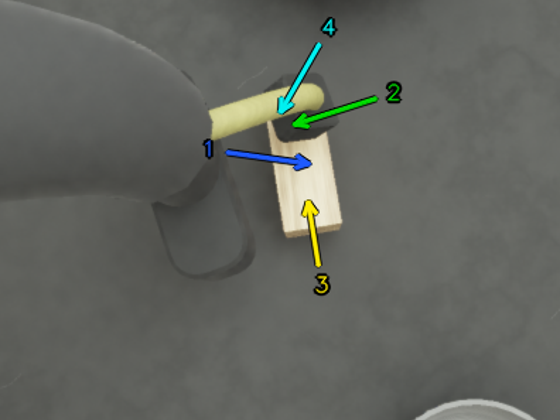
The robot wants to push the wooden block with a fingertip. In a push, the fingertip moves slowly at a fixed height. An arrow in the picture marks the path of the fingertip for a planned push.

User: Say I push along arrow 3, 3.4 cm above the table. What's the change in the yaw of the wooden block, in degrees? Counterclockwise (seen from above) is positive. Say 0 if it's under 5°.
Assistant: 0
